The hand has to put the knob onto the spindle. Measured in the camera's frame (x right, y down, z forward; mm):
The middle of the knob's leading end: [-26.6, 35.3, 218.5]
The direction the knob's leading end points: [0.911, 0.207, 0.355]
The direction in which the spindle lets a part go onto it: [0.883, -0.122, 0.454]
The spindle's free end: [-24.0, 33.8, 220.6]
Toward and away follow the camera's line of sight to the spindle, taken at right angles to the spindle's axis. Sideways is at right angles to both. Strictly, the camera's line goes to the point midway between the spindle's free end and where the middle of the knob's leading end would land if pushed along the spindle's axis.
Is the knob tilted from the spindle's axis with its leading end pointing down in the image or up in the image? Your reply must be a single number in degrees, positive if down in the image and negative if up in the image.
+20

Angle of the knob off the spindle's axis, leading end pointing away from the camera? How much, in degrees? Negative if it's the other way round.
-2

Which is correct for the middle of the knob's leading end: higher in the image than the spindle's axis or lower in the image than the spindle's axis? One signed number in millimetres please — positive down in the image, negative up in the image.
+1.3
